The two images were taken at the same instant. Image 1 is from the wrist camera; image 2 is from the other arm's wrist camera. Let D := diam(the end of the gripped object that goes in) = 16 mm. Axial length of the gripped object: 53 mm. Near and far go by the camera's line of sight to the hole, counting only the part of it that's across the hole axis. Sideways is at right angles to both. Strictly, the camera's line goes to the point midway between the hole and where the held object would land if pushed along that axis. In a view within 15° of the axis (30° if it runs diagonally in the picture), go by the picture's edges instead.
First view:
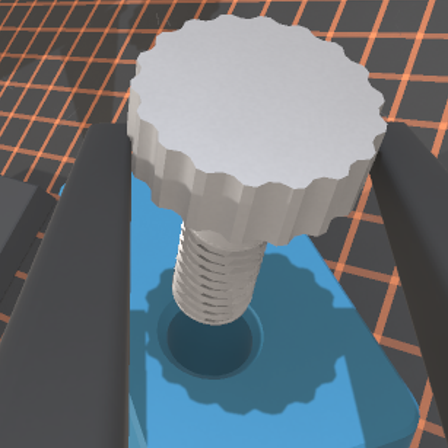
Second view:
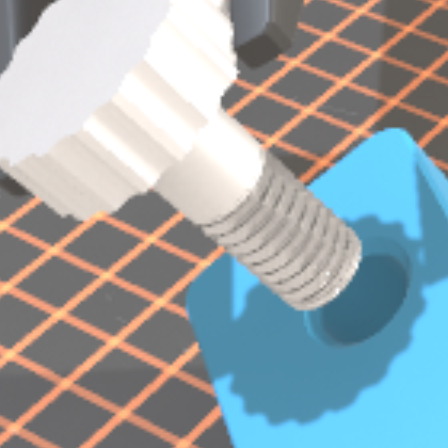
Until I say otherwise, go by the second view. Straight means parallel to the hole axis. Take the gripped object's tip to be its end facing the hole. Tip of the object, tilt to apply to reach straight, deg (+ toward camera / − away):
-7°

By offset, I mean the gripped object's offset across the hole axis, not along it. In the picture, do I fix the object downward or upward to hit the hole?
Fix it upward in the picture.

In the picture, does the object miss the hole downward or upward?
It misses downward in the picture.

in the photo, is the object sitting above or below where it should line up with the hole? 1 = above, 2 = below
2

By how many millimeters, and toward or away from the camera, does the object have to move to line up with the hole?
2.1 mm away from the camera.

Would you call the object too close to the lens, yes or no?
Yes
